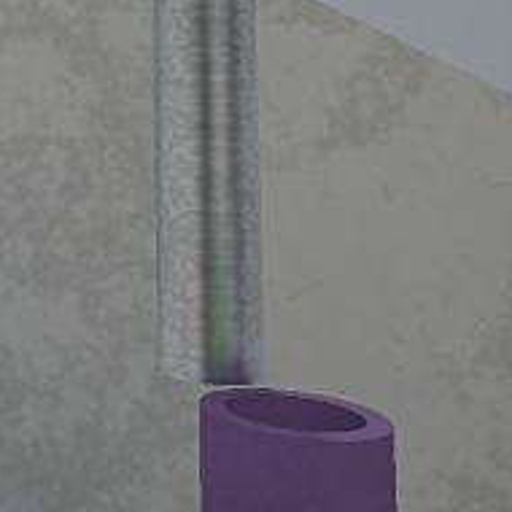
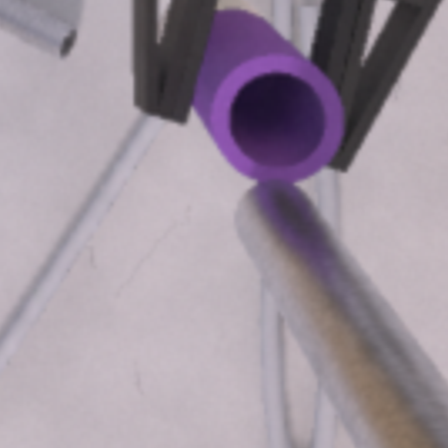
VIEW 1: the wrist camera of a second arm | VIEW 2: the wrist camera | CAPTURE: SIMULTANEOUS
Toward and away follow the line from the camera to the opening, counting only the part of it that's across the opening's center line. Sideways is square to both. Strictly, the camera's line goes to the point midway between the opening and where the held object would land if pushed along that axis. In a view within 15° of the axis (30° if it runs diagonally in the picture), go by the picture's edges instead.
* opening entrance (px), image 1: [293, 412]
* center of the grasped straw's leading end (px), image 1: [211, 372]
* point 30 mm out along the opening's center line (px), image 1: [286, 97]
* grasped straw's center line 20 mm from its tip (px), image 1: [207, 181]
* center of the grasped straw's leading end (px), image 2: [276, 220]
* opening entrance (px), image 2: [277, 119]
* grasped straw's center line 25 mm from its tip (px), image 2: [324, 296]
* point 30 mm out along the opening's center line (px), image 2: [336, 192]
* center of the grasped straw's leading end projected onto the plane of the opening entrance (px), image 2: [275, 219]
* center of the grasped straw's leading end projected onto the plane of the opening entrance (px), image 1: [211, 376]
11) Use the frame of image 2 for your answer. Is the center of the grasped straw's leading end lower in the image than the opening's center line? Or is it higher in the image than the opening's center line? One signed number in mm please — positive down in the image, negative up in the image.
+13.2
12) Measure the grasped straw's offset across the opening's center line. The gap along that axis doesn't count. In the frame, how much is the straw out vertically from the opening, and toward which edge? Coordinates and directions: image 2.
13.2 mm, toward the bottom edge
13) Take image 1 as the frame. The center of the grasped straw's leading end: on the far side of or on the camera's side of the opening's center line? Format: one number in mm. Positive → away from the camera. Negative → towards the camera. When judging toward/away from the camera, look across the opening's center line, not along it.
+10.7
